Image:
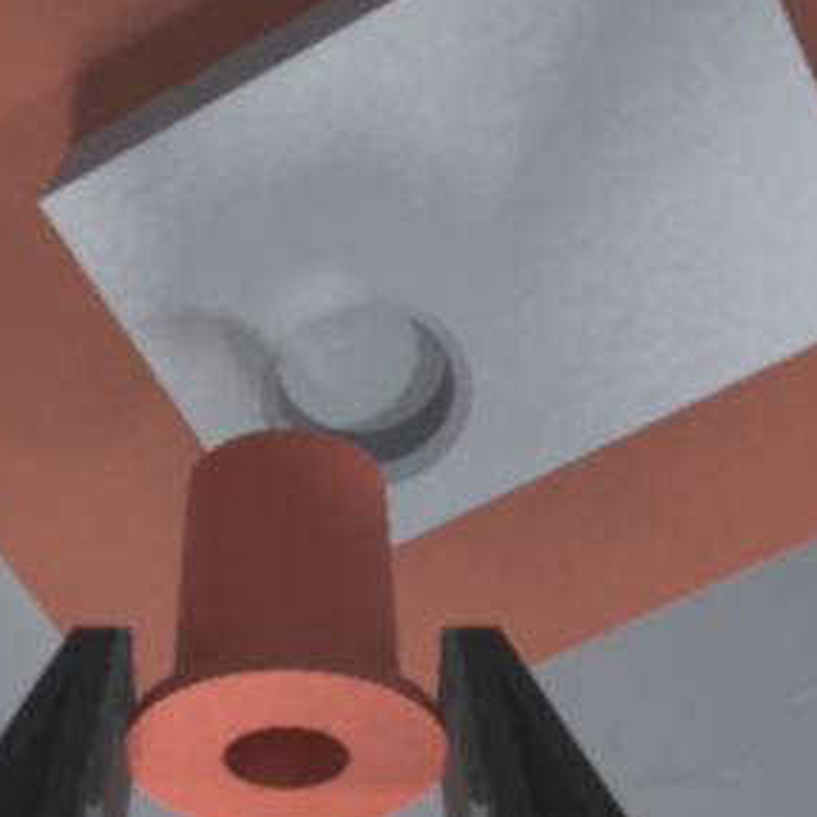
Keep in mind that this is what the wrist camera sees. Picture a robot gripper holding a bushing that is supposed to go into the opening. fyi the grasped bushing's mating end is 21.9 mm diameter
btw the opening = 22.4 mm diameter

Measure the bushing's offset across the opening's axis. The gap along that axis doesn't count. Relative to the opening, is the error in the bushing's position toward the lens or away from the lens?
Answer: Away from the lens
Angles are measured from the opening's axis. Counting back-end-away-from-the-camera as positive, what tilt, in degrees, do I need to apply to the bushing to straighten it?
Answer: -20 degrees
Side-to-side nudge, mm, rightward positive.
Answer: 10.0 mm
